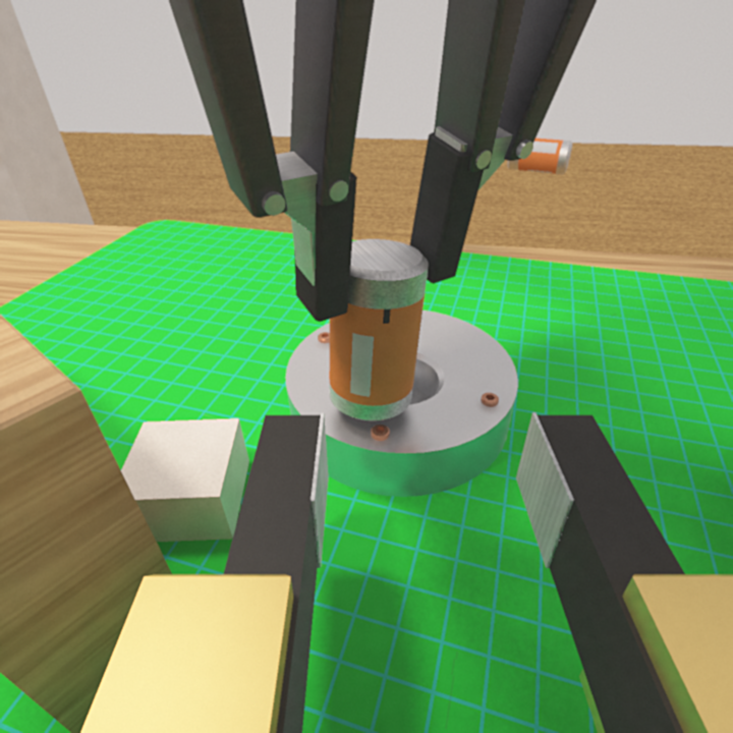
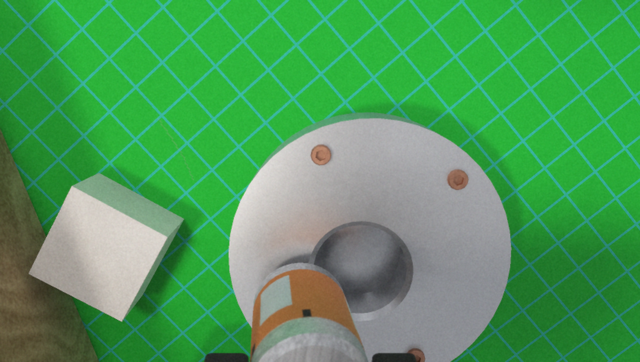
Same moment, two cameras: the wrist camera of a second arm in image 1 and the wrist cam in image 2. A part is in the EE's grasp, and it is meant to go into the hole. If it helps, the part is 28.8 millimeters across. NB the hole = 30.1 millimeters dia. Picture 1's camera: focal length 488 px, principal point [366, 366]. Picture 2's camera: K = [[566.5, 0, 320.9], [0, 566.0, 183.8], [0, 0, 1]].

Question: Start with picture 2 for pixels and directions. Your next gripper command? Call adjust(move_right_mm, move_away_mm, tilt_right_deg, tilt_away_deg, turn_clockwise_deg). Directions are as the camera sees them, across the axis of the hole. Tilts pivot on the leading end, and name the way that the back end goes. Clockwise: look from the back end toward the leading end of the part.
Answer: adjust(19.8, -8.3, -5, 1, 0)
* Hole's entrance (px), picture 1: [400, 375]
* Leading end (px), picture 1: [370, 397]
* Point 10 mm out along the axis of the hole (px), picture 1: [401, 354]
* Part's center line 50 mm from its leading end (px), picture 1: [379, 263]
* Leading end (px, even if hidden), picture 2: [299, 304]
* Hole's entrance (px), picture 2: [360, 272]
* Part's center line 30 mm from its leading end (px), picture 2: [305, 348]
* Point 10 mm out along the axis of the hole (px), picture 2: [362, 283]
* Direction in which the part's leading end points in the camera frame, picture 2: [-0.09, -0.18, 0.98]
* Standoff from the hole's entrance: 0.005 m
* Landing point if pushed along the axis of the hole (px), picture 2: [299, 298]
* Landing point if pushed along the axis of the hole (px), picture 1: [370, 407]
